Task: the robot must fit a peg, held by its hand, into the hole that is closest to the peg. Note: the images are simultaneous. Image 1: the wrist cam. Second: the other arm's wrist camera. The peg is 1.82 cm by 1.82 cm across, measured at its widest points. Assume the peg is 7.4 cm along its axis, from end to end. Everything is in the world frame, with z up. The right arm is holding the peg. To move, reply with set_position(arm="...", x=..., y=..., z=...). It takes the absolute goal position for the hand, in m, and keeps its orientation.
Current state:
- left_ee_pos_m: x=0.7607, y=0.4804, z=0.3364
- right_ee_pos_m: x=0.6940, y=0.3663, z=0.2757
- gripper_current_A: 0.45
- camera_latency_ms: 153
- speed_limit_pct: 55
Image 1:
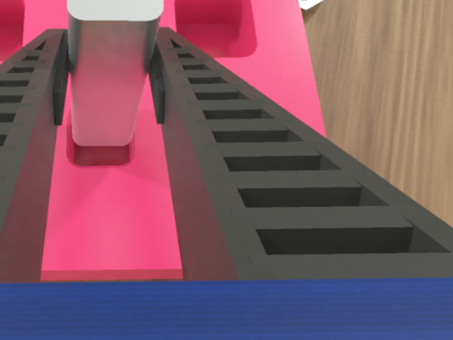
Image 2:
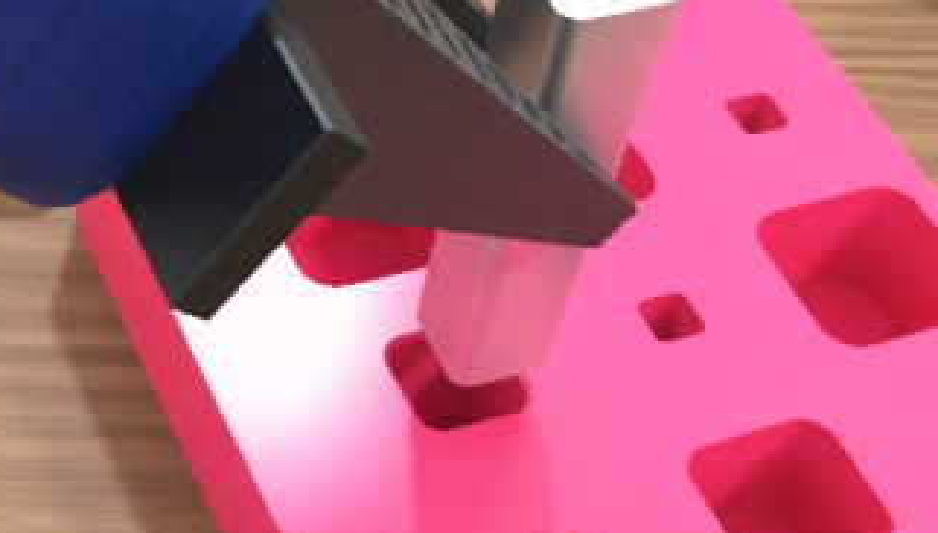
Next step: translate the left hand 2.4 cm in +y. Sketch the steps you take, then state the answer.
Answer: Now at x=0.7607, y=0.4804, z=0.3364
Move by x=0.0000, y=0.0240, z=0.0000
x: 0.7607 + 0.0000 = 0.7607
y: 0.4804 + 0.0240 = 0.5044
z: 0.3364 + 0.0000 = 0.3364
So: set_position(arm="left", x=0.7607, y=0.5044, z=0.3364)
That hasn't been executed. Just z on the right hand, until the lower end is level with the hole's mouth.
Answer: set_position(arm="right", x=0.6940, y=0.3663, z=0.2662)
